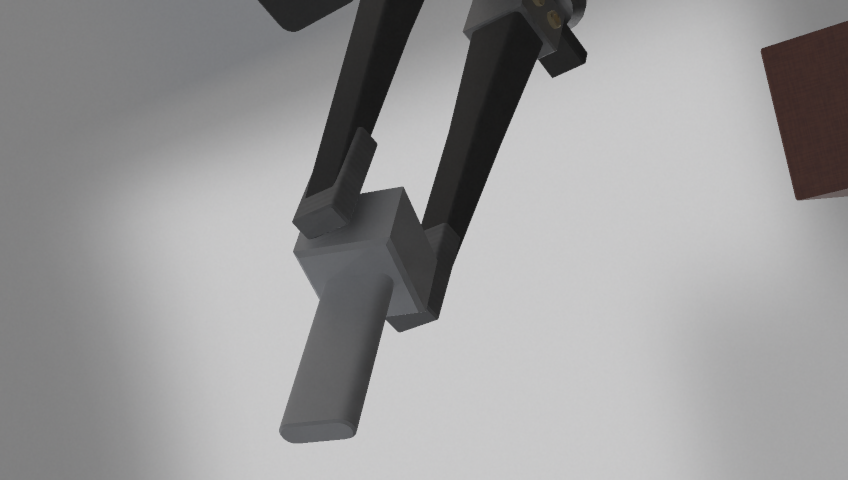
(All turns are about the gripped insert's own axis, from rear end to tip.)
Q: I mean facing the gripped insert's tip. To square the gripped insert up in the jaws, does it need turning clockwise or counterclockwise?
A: Counterclockwise
